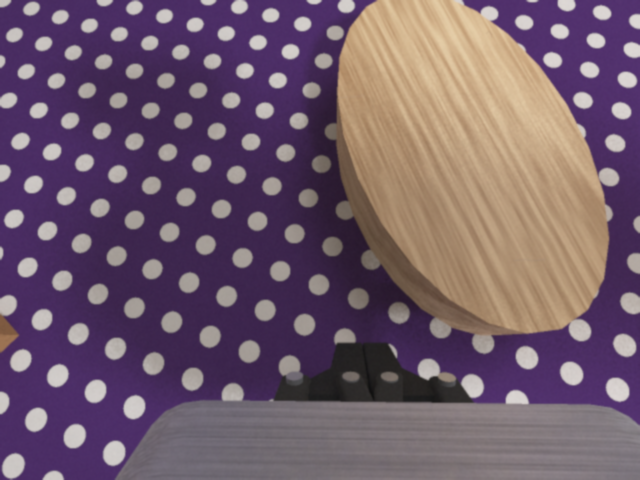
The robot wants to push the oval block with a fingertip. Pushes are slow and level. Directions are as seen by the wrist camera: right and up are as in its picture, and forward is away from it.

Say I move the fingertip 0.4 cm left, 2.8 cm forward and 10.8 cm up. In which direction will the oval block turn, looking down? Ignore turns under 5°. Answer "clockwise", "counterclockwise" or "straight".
clockwise
